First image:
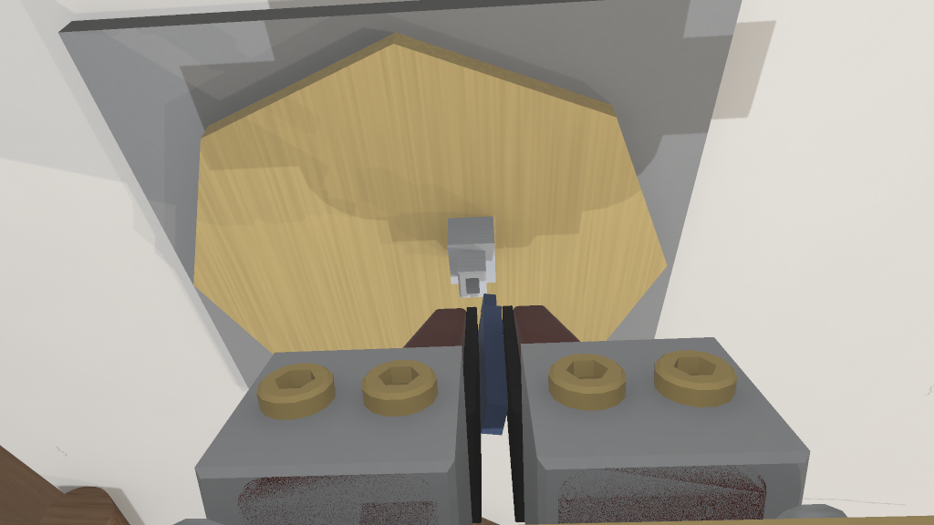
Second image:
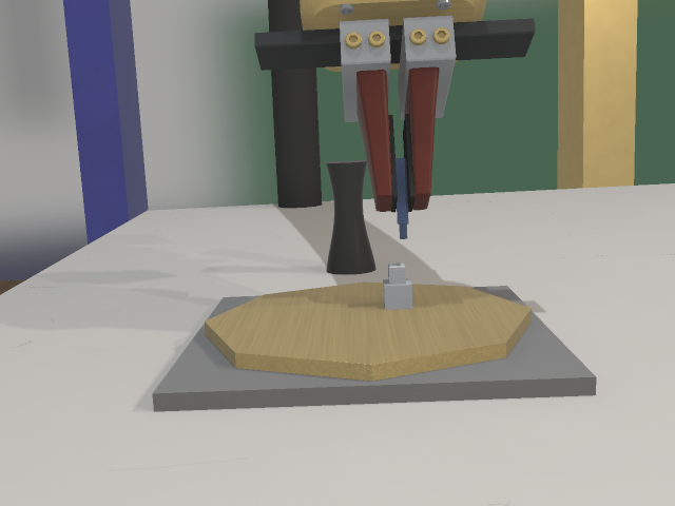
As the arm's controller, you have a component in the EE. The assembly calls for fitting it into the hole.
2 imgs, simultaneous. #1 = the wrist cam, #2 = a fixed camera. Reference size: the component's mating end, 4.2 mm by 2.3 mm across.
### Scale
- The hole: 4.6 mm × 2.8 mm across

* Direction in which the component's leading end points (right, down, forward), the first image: [0.00, -0.55, 0.83]
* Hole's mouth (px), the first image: (472,286)
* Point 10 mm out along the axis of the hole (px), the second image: (395,236)
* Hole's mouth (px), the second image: (396,264)
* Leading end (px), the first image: (488,302)
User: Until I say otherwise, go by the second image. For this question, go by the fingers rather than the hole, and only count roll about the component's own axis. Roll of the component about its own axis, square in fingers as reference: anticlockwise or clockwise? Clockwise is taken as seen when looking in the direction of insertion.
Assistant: Clockwise
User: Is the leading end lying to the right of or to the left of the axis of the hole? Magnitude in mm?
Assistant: Right, 2.8 mm
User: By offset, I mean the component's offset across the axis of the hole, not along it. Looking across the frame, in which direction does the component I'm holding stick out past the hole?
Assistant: To the right.
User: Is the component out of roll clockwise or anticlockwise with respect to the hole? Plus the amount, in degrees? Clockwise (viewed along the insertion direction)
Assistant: Clockwise, 10°
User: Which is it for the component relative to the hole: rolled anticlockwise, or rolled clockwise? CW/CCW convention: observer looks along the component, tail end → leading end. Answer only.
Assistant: Clockwise
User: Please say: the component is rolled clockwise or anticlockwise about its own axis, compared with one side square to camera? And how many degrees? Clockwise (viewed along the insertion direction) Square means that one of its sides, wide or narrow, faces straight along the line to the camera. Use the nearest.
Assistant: Hard to tell from this view: probably between 39° clockwise and 3° anticlockwise. I'd look again from closer, or from another side.
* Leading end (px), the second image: (403,238)
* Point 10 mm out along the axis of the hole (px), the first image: (473,323)
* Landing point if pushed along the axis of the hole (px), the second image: (404,262)
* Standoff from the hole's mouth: 8.4 mm
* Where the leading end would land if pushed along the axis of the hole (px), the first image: (487,271)
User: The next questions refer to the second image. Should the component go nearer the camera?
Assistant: Yes
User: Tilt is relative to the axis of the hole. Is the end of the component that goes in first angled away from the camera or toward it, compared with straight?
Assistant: toward
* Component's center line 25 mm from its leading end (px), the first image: (493,401)
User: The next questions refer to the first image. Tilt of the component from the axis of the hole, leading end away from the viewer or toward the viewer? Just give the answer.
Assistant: Away
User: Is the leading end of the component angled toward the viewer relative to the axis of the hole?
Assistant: No
